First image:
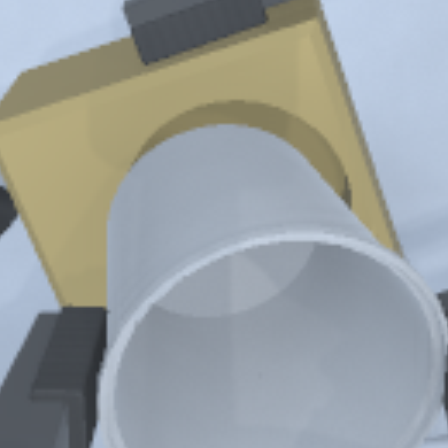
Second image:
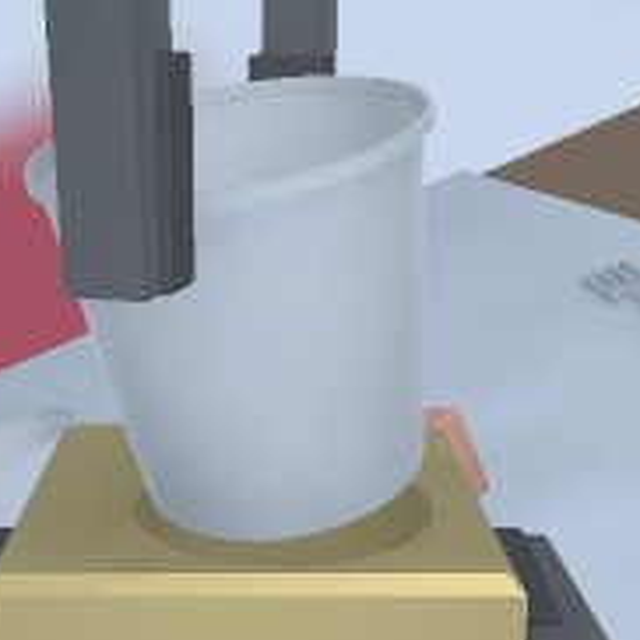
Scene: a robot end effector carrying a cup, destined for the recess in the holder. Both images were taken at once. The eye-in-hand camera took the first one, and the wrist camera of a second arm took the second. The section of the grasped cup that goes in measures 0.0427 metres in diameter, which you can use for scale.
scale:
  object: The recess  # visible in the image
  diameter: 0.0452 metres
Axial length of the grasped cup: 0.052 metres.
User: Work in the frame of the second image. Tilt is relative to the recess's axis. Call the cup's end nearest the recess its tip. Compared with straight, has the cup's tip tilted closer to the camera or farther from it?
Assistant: Farther from the camera.

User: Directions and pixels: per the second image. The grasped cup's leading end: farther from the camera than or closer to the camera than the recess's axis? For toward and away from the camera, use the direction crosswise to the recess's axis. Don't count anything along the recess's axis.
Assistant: Farther

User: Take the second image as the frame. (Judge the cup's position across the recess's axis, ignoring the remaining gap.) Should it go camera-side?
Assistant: Yes.

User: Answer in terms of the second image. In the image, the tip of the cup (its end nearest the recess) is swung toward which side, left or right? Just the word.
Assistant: right

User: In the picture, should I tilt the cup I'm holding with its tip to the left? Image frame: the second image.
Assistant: Yes
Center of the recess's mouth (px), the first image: [237, 208]
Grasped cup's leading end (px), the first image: [217, 225]
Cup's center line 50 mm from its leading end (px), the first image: [277, 383]
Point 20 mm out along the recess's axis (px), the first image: [233, 253]
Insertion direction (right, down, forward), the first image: [0.03, -0.34, 0.94]
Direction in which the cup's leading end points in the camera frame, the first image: [-0.20, -0.42, 0.89]
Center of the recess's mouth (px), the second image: [282, 504]
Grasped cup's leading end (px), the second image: [284, 459]
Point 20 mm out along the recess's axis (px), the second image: [283, 376]
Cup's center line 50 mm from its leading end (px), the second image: [229, 143]
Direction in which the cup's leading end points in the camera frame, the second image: [0.16, 0.89, 0.43]
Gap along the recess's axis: 6 mm
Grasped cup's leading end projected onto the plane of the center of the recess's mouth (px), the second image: [283, 494]
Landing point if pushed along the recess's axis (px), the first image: [219, 213]
